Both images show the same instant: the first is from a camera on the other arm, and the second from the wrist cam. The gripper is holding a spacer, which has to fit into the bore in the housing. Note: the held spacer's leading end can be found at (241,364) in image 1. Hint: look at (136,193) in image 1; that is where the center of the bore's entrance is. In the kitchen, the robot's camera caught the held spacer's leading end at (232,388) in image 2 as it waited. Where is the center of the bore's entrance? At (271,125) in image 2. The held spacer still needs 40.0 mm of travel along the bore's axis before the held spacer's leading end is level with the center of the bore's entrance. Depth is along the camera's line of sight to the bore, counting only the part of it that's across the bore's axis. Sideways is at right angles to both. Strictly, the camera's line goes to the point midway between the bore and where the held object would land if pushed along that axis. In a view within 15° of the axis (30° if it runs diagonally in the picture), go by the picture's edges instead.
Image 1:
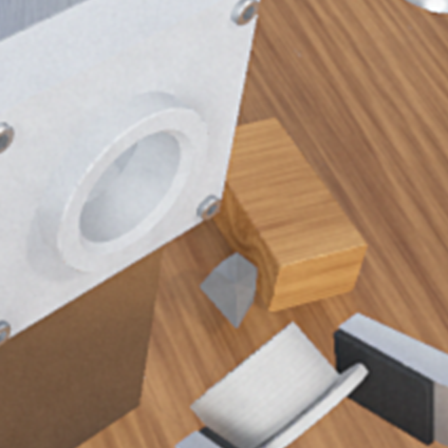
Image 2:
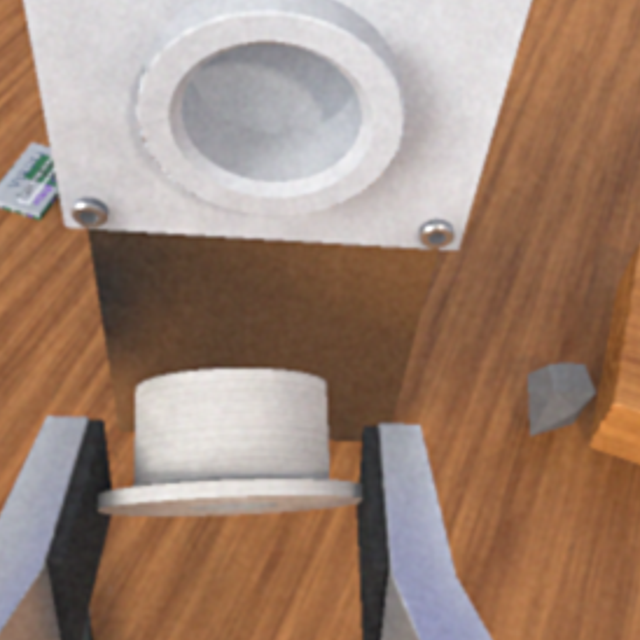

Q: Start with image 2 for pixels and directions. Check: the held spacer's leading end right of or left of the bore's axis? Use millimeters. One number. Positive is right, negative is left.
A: -3.2

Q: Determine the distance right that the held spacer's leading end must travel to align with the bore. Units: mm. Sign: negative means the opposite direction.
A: 3.2

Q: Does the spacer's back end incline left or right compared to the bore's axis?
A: Right

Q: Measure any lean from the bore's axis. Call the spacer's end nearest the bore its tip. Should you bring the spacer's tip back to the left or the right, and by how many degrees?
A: The right, 5°

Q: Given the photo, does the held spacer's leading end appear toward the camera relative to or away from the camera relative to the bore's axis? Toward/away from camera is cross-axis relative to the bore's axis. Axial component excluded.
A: Away

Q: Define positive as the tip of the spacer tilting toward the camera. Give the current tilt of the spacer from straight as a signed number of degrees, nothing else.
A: 22

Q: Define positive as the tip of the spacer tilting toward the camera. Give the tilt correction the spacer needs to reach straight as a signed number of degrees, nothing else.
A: -22
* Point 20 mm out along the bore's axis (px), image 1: (198,246)
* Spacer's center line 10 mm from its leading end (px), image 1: (272,400)
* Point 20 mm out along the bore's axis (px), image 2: (266,212)
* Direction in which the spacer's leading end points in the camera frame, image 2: [-0.05, -0.94, 0.33]
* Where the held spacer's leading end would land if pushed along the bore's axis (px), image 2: (247,200)
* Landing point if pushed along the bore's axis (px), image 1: (118,254)
